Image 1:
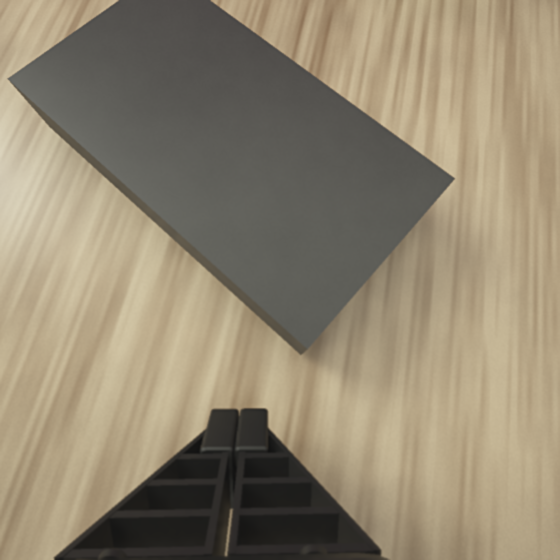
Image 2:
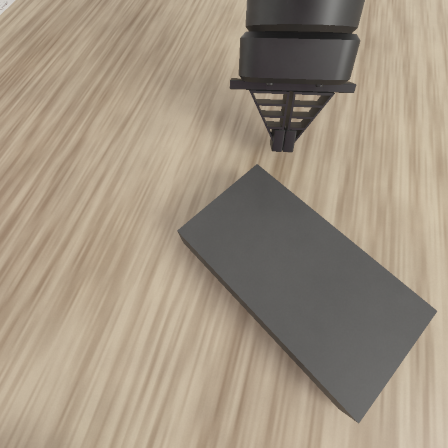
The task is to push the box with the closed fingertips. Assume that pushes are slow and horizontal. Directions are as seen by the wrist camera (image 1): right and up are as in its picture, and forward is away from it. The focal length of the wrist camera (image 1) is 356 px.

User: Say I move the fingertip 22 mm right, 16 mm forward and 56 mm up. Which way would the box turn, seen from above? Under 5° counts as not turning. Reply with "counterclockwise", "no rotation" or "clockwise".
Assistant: counterclockwise

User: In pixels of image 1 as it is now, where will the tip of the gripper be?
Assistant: (305, 261)

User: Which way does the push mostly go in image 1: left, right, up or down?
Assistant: up

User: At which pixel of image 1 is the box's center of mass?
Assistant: (229, 149)
